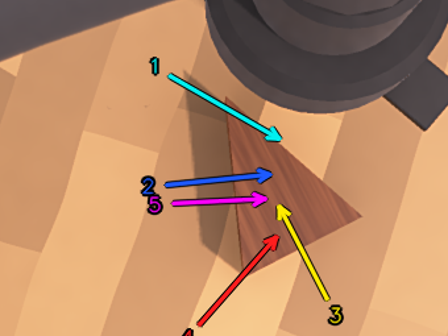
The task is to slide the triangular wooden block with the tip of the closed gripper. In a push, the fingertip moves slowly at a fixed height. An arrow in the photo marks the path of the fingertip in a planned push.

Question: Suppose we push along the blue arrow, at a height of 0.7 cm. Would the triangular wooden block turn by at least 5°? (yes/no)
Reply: yes
